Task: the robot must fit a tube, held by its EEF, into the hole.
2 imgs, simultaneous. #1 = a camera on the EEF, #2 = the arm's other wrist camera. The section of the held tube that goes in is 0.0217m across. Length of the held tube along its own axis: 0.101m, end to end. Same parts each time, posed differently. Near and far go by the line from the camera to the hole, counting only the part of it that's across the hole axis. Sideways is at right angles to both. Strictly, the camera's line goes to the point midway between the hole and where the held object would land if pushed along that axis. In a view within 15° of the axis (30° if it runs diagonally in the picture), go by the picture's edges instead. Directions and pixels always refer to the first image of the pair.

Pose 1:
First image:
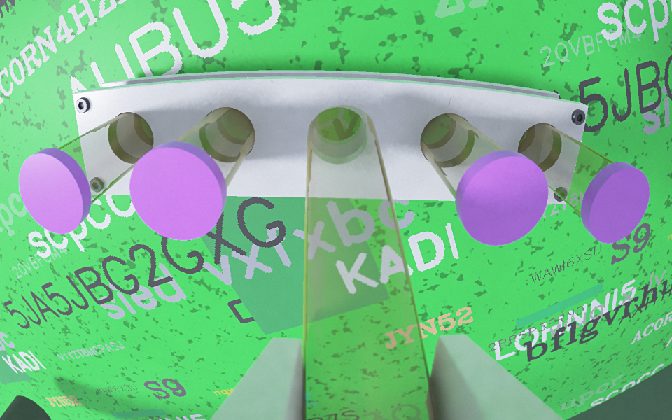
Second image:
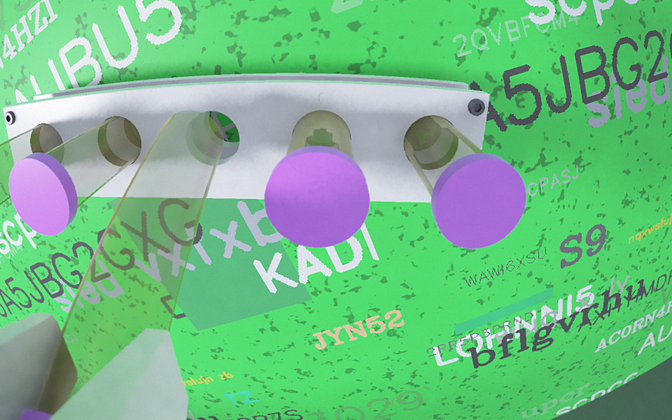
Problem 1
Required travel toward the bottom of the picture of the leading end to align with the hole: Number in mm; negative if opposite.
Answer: 7

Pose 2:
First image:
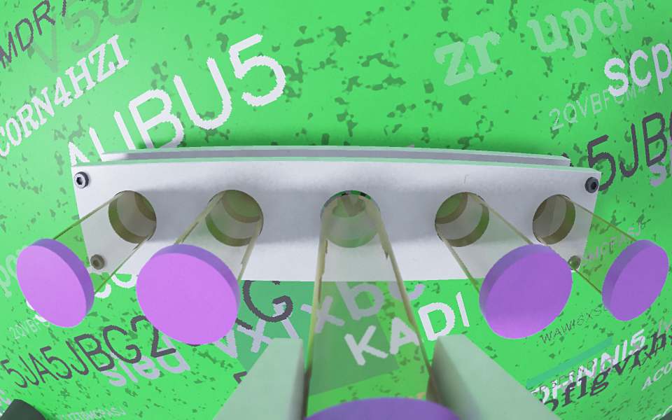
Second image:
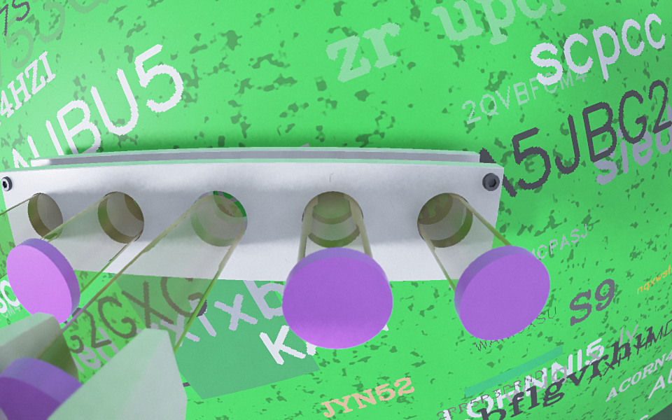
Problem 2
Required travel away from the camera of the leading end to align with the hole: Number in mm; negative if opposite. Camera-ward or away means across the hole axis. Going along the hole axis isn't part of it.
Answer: 0

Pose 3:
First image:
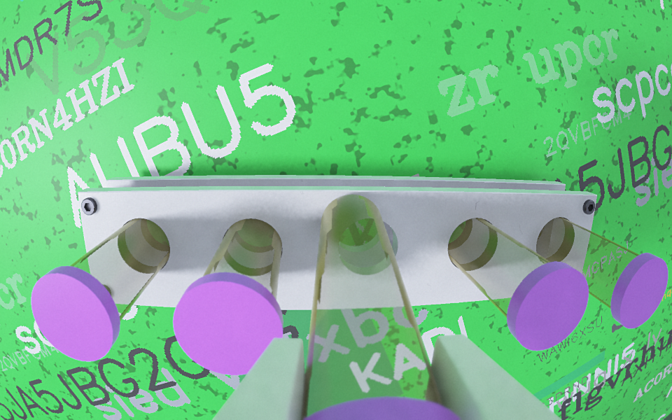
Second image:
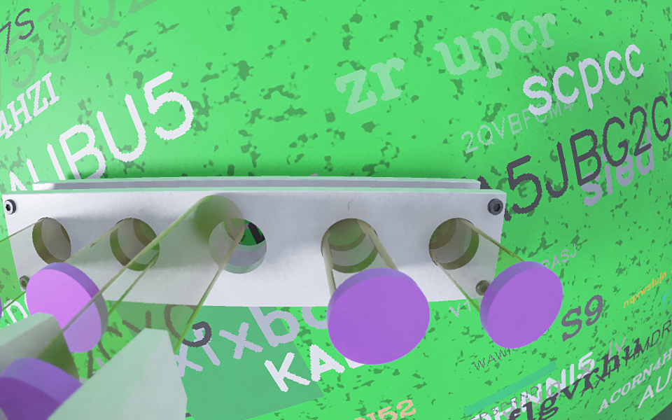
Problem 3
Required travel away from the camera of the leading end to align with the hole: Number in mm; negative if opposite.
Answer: 12

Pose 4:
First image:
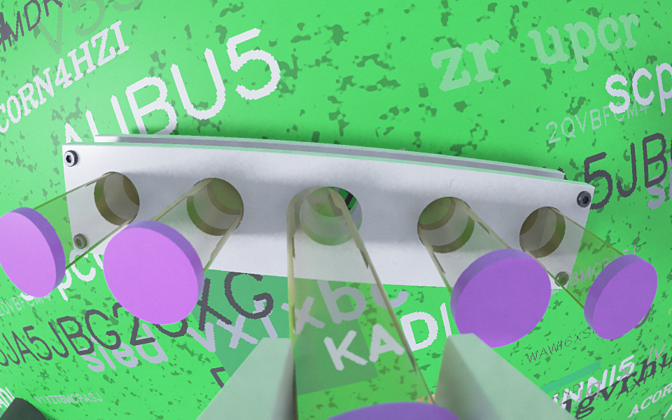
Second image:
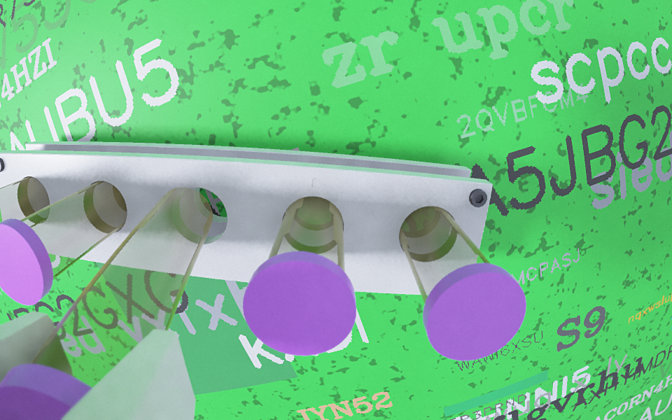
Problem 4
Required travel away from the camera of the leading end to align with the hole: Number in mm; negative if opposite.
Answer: 1

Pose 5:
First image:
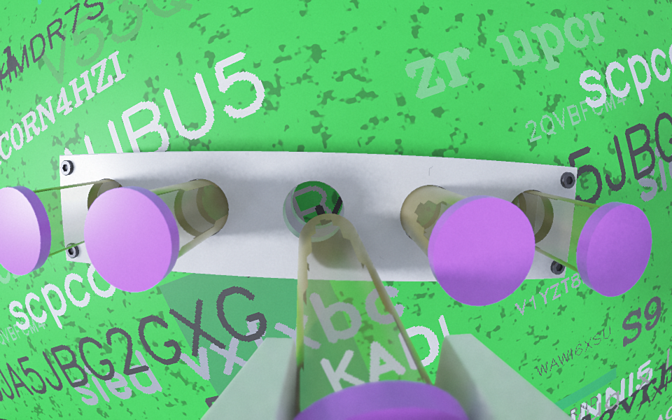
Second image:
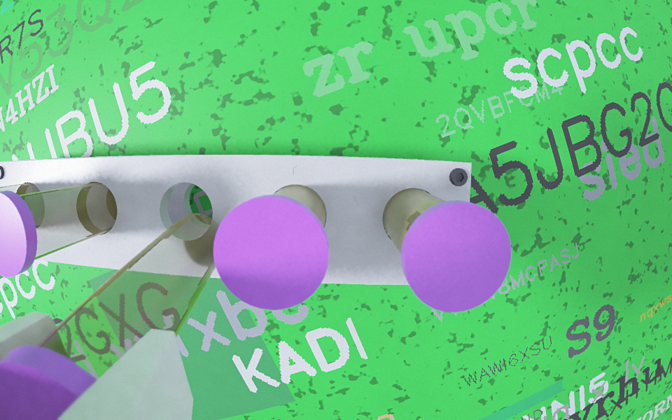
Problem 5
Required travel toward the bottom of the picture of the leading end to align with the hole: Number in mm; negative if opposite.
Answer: -11
